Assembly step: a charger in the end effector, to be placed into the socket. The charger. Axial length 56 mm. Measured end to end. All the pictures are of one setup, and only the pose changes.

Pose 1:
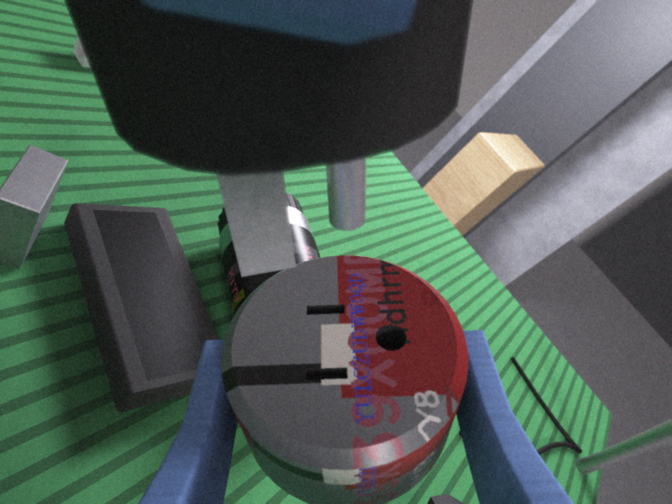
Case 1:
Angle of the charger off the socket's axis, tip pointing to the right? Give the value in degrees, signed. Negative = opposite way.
0
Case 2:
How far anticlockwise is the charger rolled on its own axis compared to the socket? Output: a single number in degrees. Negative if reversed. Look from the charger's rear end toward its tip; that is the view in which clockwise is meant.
11
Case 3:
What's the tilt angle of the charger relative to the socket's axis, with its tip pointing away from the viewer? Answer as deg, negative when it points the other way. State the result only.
-4

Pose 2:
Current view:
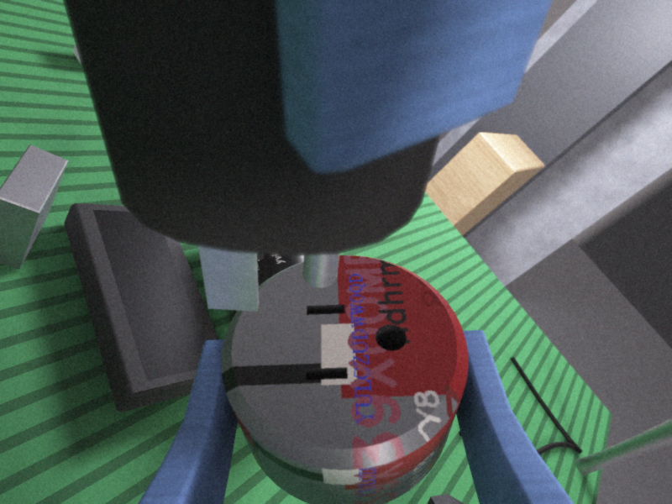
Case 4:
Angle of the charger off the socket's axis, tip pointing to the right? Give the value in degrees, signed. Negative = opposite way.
-7
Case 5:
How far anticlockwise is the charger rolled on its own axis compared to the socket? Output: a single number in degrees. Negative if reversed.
-2
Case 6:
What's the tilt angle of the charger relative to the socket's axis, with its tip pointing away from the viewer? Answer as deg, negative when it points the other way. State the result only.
-2

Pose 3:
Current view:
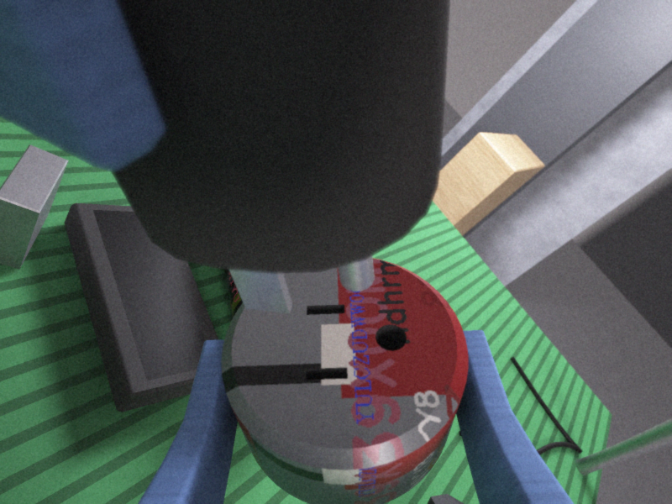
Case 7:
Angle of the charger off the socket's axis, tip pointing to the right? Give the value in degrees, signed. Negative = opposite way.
5
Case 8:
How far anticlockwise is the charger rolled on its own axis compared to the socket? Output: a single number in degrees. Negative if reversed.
-14

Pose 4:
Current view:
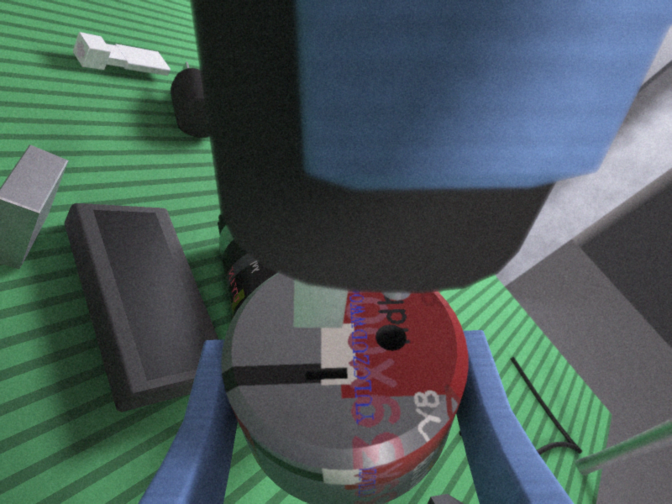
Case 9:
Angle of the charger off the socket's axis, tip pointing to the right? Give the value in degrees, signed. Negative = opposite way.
-6
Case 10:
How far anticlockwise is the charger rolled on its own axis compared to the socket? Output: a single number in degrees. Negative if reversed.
0
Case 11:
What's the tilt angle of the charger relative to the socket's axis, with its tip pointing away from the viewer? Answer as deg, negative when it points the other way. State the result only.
1

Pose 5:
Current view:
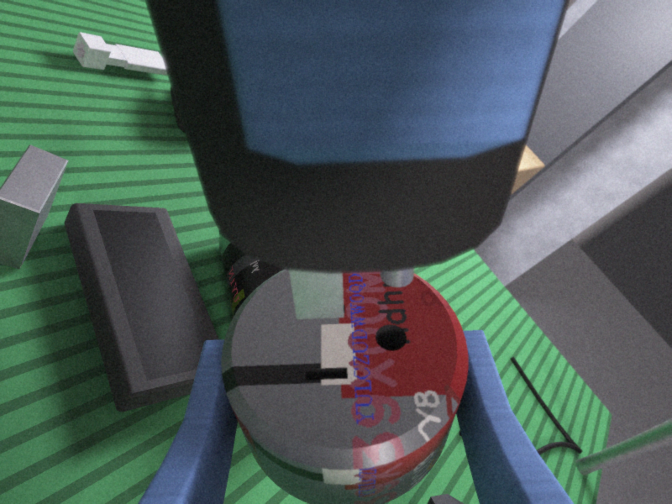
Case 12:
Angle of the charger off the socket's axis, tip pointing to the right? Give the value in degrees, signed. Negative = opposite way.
0
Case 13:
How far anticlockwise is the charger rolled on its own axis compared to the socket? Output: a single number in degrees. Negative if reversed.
0
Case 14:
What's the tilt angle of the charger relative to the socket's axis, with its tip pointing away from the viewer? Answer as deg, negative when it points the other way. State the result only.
0

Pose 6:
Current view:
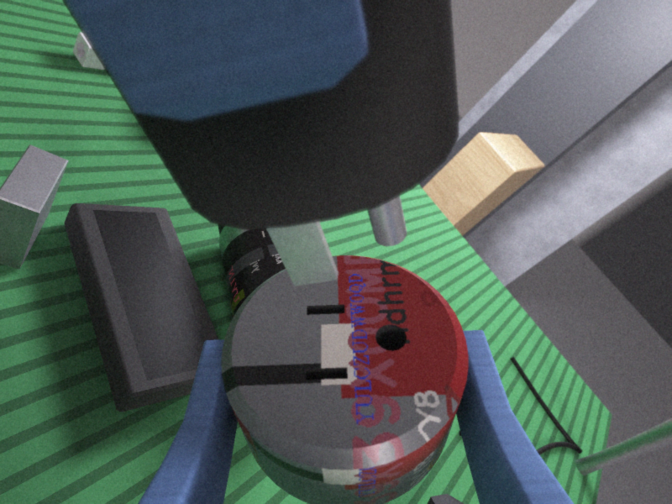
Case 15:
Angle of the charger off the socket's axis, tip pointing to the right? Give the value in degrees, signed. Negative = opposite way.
12
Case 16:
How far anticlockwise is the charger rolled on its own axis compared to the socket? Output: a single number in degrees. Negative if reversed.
-2

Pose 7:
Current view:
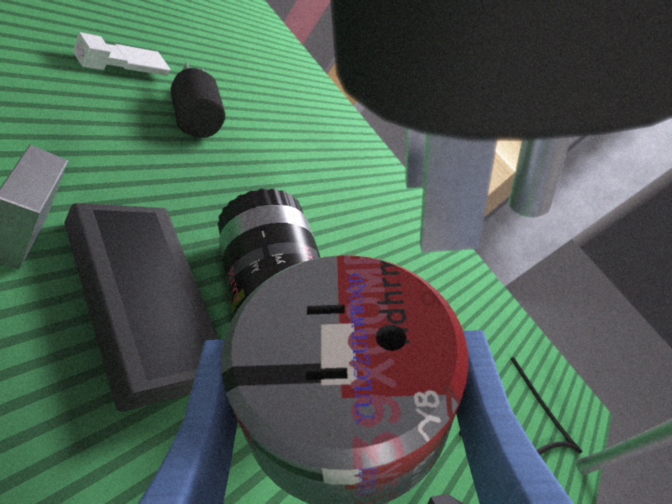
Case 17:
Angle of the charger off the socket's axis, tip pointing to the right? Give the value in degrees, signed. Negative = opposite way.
3
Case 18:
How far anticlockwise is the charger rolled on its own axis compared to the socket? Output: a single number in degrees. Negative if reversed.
0
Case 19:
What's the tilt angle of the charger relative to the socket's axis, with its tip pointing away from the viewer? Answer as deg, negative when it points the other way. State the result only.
-3

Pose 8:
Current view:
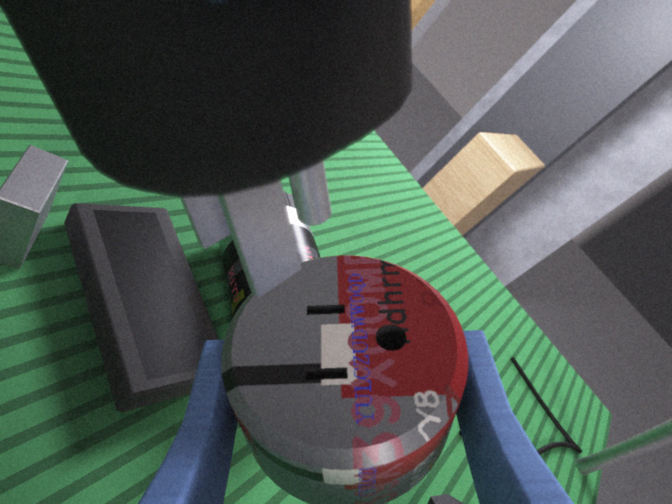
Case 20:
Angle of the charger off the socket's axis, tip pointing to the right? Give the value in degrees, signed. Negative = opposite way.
4
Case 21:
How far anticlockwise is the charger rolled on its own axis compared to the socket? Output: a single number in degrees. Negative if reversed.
40
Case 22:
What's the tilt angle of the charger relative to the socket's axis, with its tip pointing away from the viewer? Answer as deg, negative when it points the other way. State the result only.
-4
